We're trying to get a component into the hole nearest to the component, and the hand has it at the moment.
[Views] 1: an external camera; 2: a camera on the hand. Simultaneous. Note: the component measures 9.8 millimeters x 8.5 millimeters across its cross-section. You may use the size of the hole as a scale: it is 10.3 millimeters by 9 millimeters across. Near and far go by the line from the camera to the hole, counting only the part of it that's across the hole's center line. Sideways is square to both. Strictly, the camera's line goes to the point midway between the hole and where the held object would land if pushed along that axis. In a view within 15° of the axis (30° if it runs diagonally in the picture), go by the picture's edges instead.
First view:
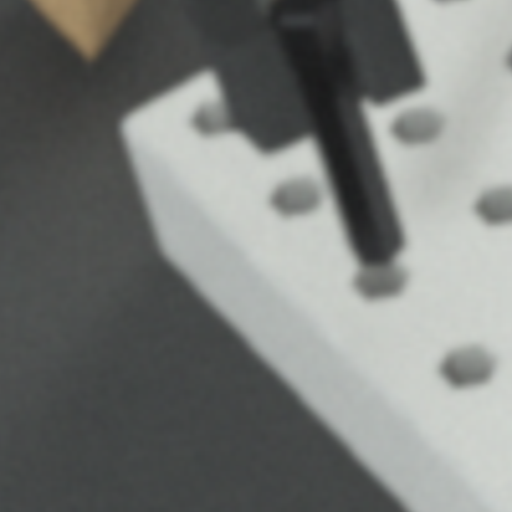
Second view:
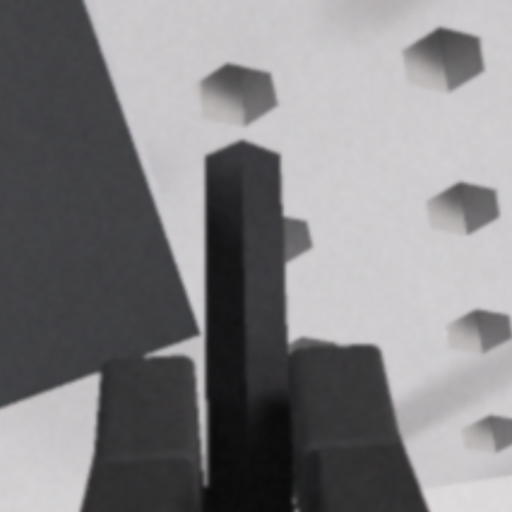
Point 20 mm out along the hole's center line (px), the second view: [245, 227]
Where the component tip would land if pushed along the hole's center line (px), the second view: [239, 108]
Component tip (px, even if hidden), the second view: [243, 166]
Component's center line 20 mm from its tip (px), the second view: [246, 305]
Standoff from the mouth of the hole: 9 mm
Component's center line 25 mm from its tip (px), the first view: [345, 145]
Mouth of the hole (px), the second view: [236, 95]
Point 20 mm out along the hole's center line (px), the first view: [359, 196]
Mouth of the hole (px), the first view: [381, 278]
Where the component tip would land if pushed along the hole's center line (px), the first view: [388, 285]
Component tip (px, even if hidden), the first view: [378, 249]
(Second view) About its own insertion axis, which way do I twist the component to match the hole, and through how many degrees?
Counterclockwise, through 9 degrees.
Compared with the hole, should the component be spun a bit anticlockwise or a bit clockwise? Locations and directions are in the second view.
anticlockwise
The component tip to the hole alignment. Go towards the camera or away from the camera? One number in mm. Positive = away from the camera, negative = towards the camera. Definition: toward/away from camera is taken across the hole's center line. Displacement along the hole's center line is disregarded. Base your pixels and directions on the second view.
-2
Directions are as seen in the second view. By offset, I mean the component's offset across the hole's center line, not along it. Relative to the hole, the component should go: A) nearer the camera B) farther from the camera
A
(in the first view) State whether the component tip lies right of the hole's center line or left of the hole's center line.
Right
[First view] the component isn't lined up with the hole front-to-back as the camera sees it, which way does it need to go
back, away from the camera
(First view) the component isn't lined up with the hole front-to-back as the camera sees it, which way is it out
forward, toward the camera
